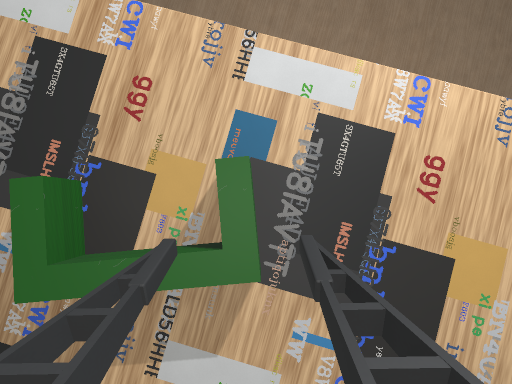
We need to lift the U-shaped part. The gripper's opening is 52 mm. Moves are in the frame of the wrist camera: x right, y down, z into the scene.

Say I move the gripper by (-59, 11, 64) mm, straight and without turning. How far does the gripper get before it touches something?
About 46 mm
